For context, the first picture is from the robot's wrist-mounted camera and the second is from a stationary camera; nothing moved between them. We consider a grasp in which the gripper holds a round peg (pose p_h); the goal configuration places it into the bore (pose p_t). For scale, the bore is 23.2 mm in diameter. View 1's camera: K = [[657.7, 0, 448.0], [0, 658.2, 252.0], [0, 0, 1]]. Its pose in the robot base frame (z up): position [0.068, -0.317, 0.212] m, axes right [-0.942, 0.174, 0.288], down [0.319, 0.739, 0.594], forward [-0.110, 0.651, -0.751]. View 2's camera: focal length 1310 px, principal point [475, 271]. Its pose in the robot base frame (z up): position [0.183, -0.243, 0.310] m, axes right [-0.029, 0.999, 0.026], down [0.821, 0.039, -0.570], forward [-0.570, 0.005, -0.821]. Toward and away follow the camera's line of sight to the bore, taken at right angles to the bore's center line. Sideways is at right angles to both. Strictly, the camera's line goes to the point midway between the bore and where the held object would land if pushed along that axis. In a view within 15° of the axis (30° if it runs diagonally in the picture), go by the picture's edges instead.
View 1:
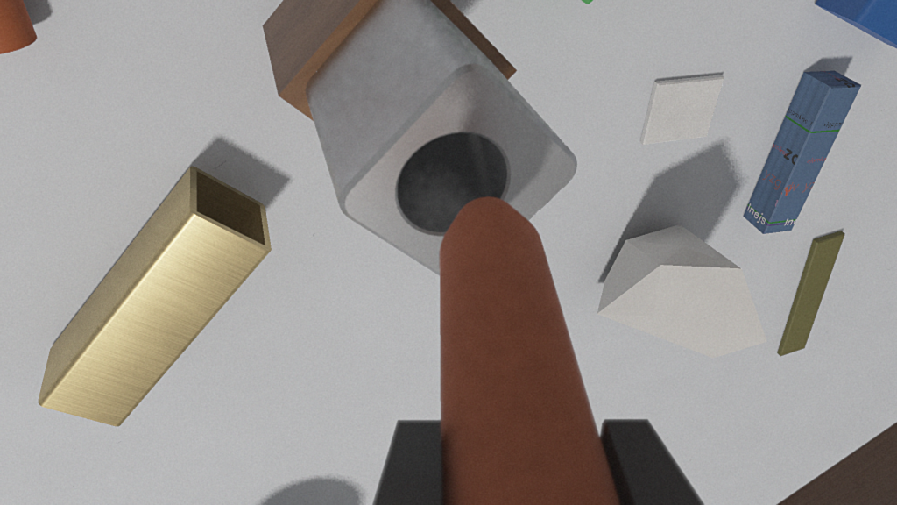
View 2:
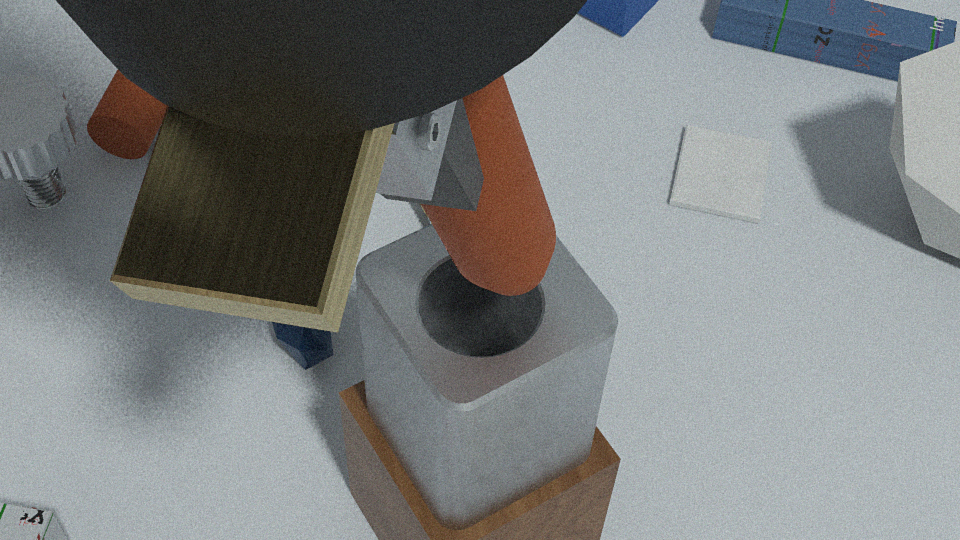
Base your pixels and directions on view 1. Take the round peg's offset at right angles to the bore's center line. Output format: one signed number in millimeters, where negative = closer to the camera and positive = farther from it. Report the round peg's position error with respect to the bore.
6
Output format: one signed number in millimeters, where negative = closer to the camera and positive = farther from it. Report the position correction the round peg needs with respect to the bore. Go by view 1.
-6
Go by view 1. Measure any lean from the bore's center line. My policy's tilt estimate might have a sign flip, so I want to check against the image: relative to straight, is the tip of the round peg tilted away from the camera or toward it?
The tip is tilted away from the camera.
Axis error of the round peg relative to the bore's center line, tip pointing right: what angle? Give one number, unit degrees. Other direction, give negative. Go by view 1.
10.0
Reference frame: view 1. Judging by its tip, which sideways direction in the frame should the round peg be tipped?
Left
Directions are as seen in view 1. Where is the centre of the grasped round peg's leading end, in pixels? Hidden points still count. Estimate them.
[487, 226]
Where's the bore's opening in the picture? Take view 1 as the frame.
[454, 186]
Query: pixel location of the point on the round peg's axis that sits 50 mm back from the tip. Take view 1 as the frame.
[512, 399]
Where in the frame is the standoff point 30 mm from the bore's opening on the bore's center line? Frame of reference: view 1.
[507, 280]
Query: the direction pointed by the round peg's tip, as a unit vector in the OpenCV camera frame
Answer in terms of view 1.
[-0.02, -0.49, 0.87]
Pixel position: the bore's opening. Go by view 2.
[480, 301]
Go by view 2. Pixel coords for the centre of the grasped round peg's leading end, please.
[513, 262]
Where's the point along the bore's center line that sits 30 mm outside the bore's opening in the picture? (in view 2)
[485, 203]
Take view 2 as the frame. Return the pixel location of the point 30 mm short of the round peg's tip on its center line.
[483, 195]
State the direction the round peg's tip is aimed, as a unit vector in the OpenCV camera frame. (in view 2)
[0.19, 0.36, 0.92]
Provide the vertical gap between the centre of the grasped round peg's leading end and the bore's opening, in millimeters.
8 mm
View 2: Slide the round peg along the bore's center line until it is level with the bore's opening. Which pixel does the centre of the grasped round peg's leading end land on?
[510, 288]
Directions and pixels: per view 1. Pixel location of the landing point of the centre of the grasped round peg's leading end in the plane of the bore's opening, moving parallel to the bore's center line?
[473, 203]
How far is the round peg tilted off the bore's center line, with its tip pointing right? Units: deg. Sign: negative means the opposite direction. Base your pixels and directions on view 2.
11.4
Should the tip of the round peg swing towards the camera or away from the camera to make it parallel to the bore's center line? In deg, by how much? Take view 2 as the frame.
towards, 14.4 deg
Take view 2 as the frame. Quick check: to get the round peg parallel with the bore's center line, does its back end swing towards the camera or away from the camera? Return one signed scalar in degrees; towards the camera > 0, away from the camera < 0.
-14.4
